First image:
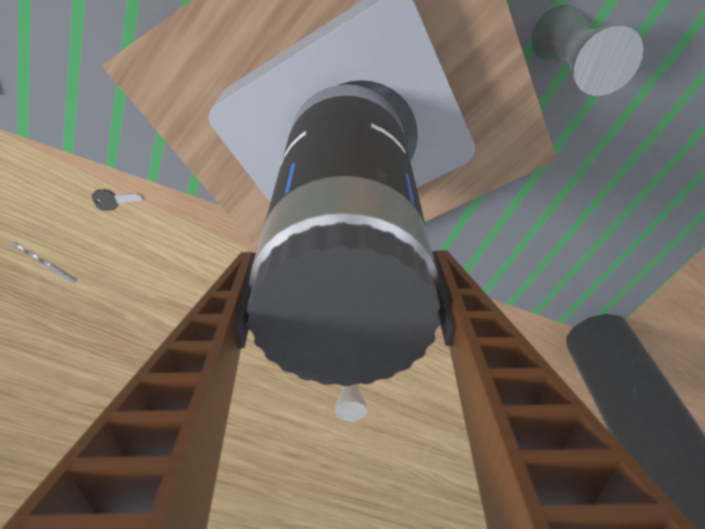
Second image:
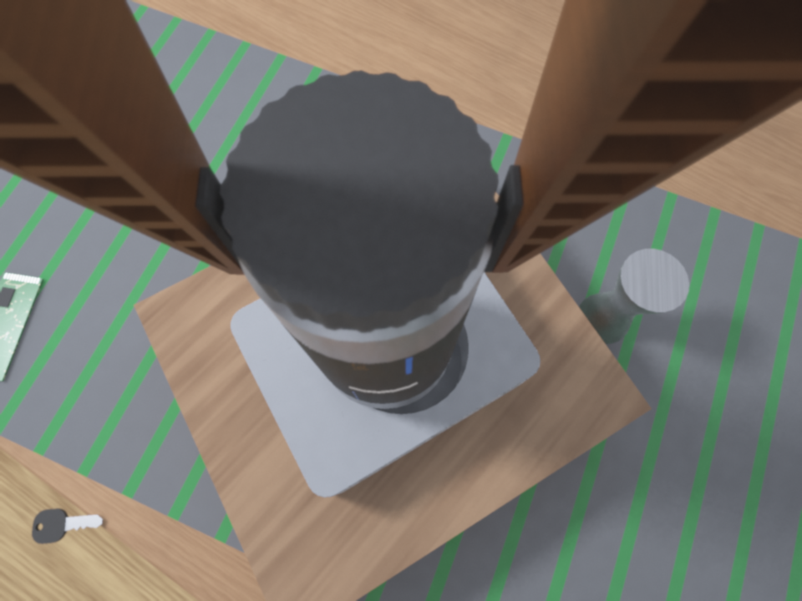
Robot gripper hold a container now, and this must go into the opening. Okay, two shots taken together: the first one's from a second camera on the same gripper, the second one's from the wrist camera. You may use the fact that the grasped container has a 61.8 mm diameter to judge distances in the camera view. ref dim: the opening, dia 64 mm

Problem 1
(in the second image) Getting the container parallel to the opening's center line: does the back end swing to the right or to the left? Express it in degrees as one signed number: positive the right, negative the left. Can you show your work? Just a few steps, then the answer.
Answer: Leading end at (385, 342)
50 mm back along its center line: (380, 310)
If it were straight, that would be at (382, 310)
The difference has a component of 2.2 px to the left
At about 2.66 px/mm, that's 2.2 / 2.66 = 0.8 mm
Its back end leans asin(0.8 / 50) = 1° that way, so its leading end points to the right
So: 1

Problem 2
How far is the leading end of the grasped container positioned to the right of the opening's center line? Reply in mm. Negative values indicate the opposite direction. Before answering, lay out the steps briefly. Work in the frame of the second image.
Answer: Leading end at (385, 342), opening at (401, 345)
Gap along the axis ≈ 4.4 mm
Pushed straight in, it lands at (385, 344)
Its miss has a component of 15.9 px to the left
Scale that way ≈ 2.11 px/mm
Offset = 15.9 / 2.11 = 7.5 mm
So: -7.5
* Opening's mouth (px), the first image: (360, 139)
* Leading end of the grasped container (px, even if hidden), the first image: (346, 141)
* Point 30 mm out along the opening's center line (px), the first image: (362, 162)
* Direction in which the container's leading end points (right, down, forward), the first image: [0.00, -0.61, 0.80]
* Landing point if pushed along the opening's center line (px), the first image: (346, 138)
